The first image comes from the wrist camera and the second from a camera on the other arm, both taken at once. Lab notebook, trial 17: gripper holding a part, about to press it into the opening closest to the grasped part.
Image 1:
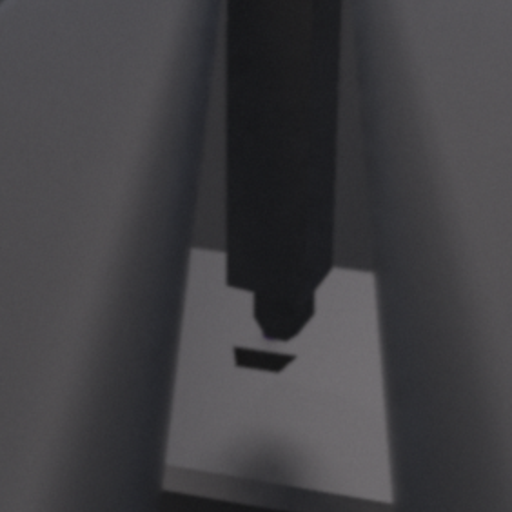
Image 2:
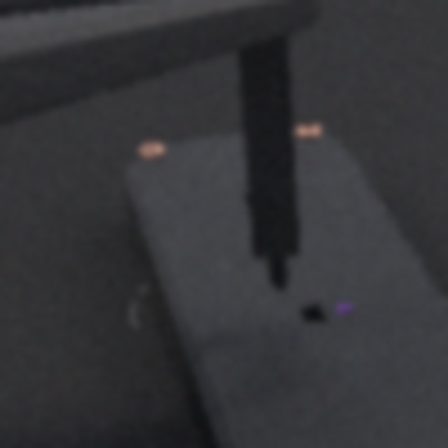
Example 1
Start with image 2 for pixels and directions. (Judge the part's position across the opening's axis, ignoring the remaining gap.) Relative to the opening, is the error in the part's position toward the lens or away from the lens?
Toward the lens
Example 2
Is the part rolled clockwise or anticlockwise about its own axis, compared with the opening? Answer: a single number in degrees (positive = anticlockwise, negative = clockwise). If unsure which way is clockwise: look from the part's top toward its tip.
-10.0
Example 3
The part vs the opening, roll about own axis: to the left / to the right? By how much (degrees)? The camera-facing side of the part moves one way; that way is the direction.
Left, 10.0°
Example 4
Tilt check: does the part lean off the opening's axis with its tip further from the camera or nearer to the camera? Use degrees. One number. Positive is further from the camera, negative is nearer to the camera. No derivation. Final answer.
0.0
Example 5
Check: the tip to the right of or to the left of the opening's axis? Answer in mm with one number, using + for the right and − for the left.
-4.5
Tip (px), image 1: (278, 335)
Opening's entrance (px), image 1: (261, 360)
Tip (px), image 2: (278, 285)
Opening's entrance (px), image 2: (313, 314)
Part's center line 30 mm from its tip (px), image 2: (264, 76)
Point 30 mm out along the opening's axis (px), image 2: (301, 112)
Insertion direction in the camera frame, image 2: [0.02, 0.89, 0.45]
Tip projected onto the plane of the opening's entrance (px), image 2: (281, 328)
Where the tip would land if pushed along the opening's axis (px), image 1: (277, 396)
